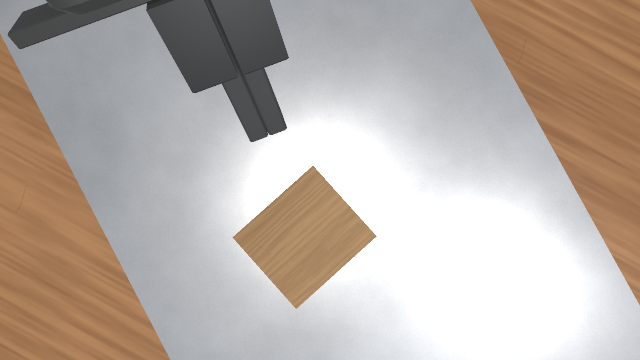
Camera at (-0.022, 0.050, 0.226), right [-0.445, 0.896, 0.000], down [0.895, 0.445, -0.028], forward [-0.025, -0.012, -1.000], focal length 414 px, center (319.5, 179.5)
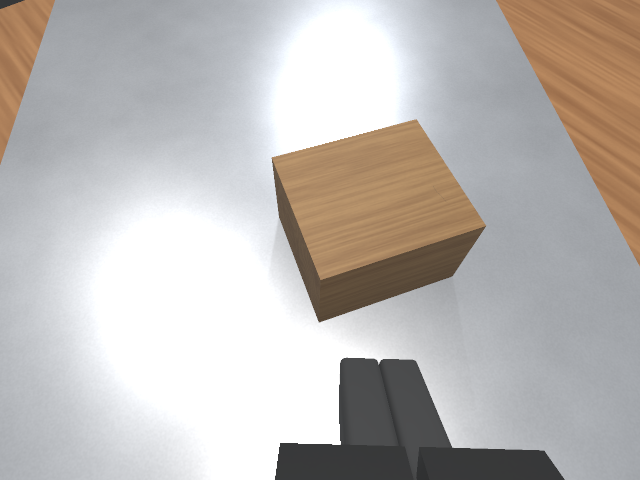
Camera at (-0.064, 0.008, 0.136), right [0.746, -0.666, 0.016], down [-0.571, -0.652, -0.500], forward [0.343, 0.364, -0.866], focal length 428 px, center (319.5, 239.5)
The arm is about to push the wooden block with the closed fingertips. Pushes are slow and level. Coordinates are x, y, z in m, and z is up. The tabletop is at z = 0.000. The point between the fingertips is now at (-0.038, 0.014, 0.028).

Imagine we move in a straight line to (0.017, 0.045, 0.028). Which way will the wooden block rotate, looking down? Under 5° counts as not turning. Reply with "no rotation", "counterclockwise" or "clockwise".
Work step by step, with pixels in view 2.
The push goes from (376, 384) to (429, 189).
In view 2, it goes mostly up.
The center of mass is at (367, 220). Projected to the push's height, it's at (371, 201).
The push's line passes right of the center of mass.
Pushing up, right of the center of mass, turns it counterclockwise.
Answer: counterclockwise

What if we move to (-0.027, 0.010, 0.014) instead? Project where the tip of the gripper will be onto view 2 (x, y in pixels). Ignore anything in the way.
(408, 376)
